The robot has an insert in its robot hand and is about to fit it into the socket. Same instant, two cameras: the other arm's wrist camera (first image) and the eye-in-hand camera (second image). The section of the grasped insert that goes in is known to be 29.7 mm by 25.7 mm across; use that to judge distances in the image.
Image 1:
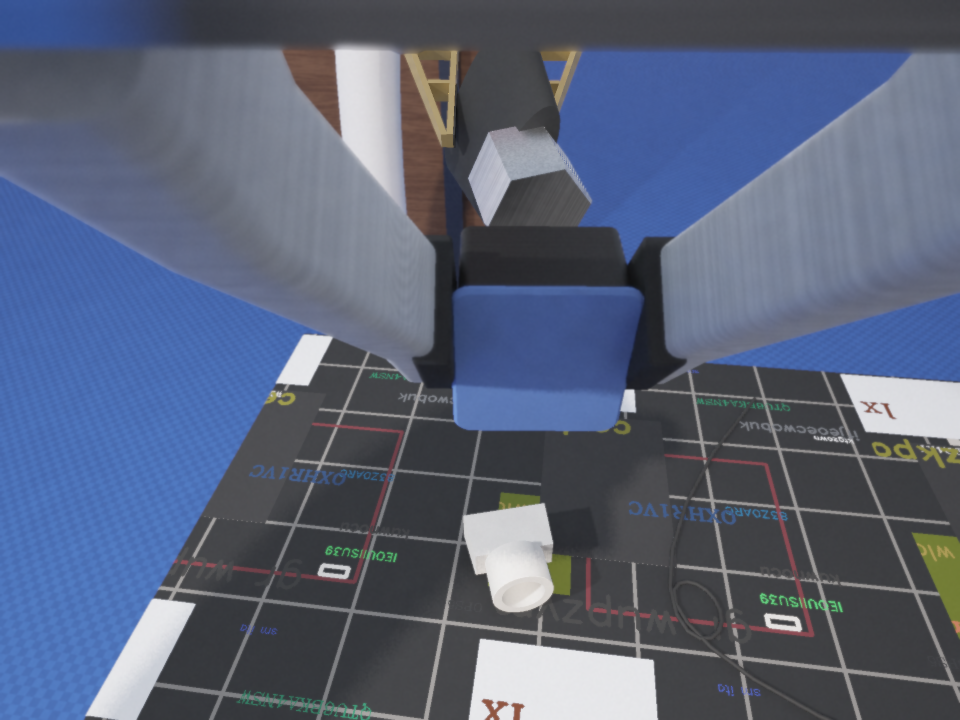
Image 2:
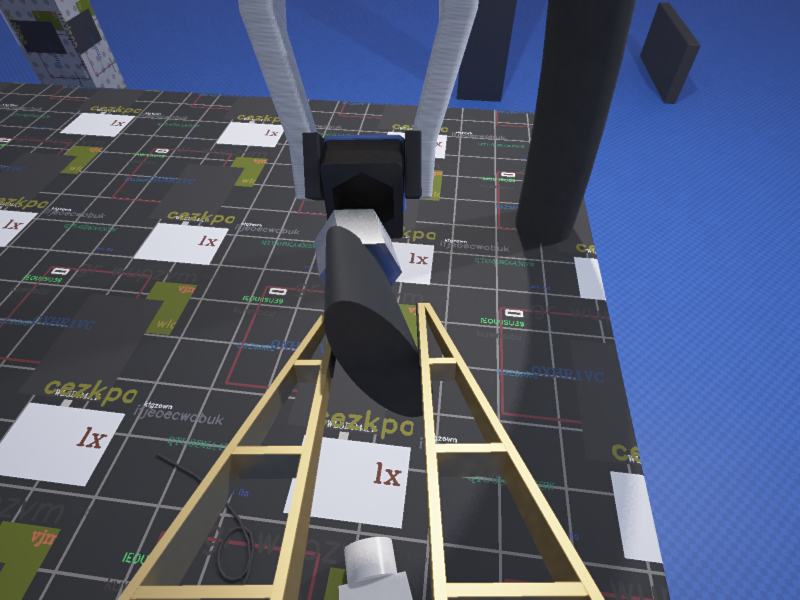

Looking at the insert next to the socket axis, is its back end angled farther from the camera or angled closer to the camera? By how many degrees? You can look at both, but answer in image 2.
4° closer

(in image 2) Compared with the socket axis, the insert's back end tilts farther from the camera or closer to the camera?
closer

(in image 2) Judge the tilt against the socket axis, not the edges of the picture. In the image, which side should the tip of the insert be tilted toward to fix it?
Right

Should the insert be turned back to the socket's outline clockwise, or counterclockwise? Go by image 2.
clockwise

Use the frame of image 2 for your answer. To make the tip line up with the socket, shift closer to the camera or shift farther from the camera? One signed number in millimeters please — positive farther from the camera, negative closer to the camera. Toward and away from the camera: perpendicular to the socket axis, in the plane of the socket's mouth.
2.6

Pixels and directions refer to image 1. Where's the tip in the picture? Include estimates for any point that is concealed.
x=539, y=214

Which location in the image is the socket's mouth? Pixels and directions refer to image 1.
x=535, y=295

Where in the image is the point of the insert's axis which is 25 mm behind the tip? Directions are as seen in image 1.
x=517, y=166

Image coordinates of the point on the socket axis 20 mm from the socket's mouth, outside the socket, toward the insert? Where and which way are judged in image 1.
x=530, y=246

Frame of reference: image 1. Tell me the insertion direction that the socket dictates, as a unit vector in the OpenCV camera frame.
[-0.01, 0.70, -0.71]

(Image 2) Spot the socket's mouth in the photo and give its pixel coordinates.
x=363, y=203

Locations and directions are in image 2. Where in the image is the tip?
x=352, y=237

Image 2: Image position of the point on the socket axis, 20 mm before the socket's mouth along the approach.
x=361, y=229

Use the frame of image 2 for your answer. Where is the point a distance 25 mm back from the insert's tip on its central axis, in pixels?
x=361, y=275

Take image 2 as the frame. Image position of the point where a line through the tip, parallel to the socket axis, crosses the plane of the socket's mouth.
x=357, y=197

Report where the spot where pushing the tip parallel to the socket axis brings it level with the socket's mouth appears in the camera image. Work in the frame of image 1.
x=547, y=284
